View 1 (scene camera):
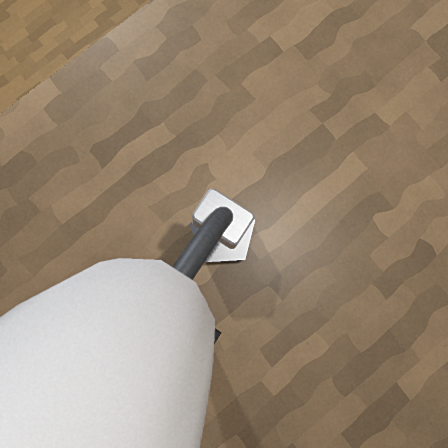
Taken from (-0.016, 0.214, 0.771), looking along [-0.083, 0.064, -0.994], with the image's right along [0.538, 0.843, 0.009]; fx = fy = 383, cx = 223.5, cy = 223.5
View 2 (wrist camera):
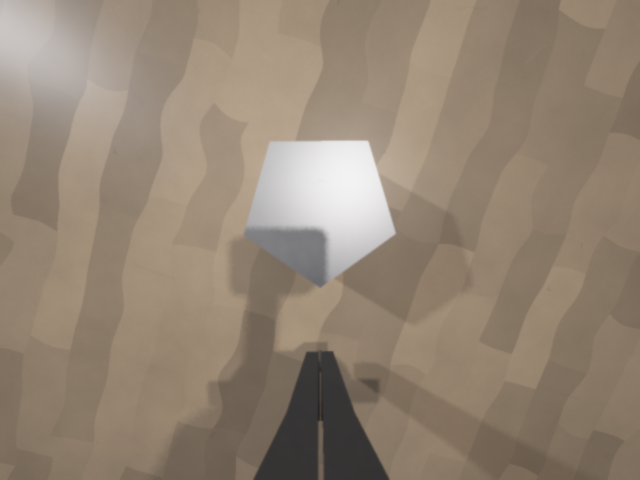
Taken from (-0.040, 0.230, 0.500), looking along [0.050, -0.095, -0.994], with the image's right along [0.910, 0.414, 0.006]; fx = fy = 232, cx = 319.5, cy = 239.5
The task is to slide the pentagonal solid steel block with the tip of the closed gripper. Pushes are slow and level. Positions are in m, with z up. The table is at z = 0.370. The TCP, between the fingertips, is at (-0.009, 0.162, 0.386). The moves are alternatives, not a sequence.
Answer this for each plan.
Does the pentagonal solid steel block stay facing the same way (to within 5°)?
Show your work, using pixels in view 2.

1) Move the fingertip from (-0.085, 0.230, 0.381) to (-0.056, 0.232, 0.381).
Center of mass: (319, 210)
Path: (237, 176) to (291, 198)
Looking along the push, its line passes 0.001 m left of the center of mass.
That leaves almost no lever to turn it.
Answer: Yes

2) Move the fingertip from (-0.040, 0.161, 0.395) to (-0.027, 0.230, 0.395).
Center of mass: (319, 210)
Path: (258, 347) to (345, 227)
Looking along the push, its line passes 0.014 m right of the center of mass.
Pushing on the right turns it counterclockwise.
Answer: No

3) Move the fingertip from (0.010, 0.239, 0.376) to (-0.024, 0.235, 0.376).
Center of mass: (319, 210)
Path: (410, 237) to (350, 218)
Looking along the push, its line passes 0.001 m right of the center of mass.
That leaves almost no lever to turn it.
Answer: Yes

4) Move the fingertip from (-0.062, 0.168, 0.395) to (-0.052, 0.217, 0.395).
Center of mass: (319, 210)
Path: (222, 315) to (282, 229)
Looking along the push, its line passes 0.009 m left of the center of mass.
Pushing on the left turns it clockwise.
Answer: No

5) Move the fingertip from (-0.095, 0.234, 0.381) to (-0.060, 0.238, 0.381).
Center of mass: (319, 210)
Path: (221, 161) to (290, 183)
Looking along the push, its line passes 0.009 m left of the center of mass.
Pushing on the left turns it clockwise.
Answer: No

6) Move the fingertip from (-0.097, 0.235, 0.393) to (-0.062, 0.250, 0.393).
Center of mass: (319, 210)
Path: (206, 151) to (292, 152)
Looking along the push, its line passes 0.025 m left of the center of mass.
Pushing on the left turns it clockwise.
Answer: No
